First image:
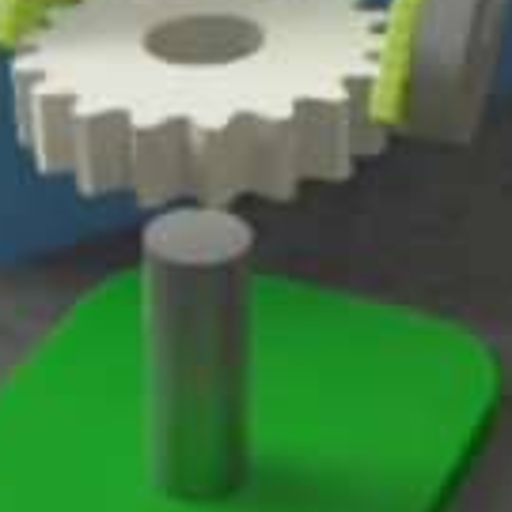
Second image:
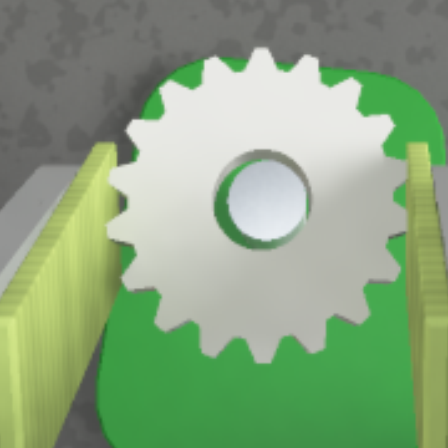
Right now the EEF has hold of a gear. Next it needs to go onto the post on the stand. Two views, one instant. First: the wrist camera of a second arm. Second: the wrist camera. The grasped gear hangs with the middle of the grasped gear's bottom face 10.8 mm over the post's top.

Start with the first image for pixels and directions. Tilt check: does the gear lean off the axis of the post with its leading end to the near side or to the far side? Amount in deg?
near side, 1°
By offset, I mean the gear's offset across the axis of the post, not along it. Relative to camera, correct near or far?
Near
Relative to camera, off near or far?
Far
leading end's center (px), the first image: (208, 116)
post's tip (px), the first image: (197, 235)
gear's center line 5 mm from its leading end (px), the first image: (205, 63)
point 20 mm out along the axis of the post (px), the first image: (197, 28)
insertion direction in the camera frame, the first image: [0.00, 0.88, 0.47]
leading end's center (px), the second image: (261, 206)
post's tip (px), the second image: (267, 199)
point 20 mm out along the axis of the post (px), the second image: (260, 176)
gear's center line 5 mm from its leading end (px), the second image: (262, 201)
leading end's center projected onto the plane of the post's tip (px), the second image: (265, 217)
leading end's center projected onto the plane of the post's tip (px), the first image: (207, 224)
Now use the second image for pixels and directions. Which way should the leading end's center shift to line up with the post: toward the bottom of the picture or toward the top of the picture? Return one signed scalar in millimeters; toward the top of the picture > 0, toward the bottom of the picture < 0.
2.0
